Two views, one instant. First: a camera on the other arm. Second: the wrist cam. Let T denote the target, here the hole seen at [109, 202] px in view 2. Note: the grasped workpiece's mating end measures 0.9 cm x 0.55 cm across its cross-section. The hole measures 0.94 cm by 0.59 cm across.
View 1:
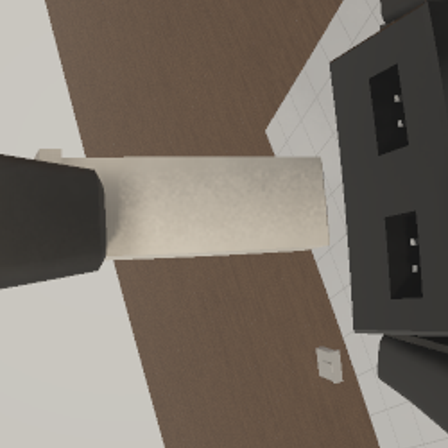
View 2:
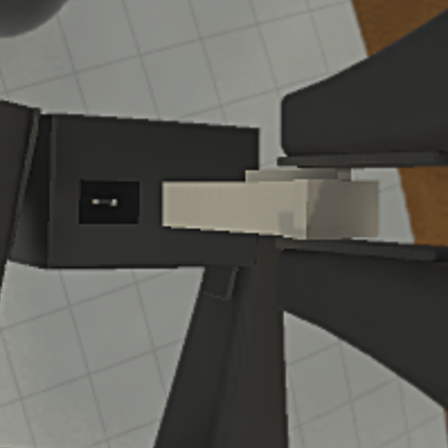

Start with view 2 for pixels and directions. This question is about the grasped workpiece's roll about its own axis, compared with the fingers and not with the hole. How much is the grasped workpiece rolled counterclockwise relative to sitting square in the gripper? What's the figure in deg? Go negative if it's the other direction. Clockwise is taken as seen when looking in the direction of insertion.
1
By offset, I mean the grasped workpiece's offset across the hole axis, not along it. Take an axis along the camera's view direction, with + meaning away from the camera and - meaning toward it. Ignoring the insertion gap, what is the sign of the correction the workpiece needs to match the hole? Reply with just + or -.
-
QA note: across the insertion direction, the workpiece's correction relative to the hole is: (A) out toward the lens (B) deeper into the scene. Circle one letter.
A
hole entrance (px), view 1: [403, 256]
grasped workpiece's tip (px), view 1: [314, 205]
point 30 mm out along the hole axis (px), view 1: [143, 271]
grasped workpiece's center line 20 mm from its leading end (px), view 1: [128, 210]
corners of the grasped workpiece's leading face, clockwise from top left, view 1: [298, 168], [323, 157], [331, 245], [305, 250]
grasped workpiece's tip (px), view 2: [191, 204]
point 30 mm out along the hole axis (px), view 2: [242, 208]
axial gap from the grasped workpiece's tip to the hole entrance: 11 mm
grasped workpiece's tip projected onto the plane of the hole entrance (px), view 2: [147, 202]
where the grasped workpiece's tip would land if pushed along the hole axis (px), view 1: [398, 202]
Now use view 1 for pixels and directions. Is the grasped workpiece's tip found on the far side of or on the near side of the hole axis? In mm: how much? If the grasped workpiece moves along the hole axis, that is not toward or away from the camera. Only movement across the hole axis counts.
far side, 1 mm
